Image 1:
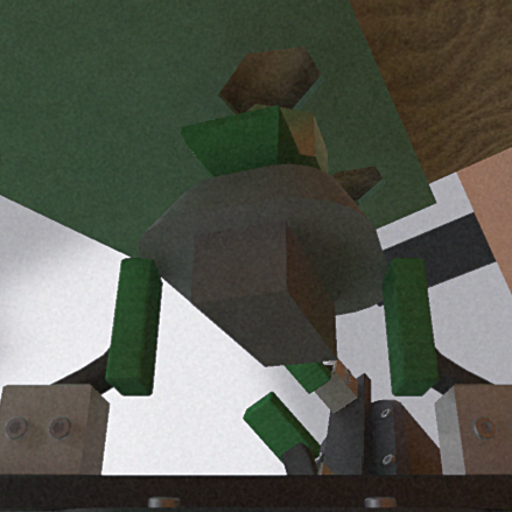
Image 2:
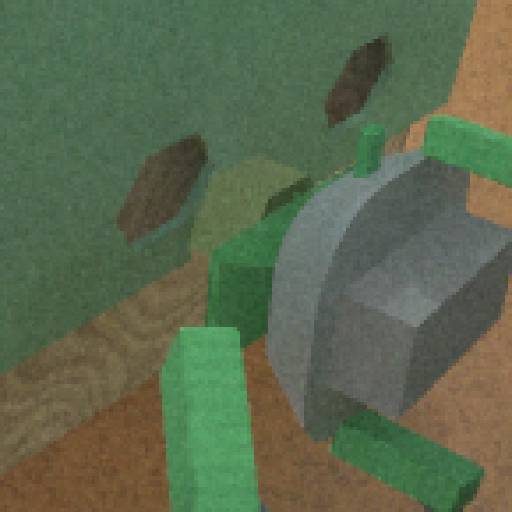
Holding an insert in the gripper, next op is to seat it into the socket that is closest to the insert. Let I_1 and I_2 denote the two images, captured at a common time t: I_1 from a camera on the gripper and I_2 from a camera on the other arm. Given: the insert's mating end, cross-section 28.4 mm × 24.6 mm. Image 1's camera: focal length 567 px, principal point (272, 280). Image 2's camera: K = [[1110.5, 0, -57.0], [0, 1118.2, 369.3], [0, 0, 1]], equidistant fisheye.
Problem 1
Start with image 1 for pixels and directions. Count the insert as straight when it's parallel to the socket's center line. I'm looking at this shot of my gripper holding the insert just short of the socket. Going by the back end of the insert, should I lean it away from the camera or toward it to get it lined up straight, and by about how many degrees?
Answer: Away from the camera, 4°
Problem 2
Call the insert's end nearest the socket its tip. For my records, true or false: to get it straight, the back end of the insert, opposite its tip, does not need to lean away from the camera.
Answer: False
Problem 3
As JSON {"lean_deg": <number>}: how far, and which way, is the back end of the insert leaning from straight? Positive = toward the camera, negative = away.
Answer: {"lean_deg": 4}
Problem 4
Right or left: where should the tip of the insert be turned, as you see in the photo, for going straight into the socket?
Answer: left
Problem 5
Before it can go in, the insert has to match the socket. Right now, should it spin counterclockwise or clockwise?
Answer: counterclockwise
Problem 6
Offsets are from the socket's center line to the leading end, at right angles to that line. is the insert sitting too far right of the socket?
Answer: no
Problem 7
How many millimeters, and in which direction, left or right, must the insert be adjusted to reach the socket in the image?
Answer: 4 mm, right
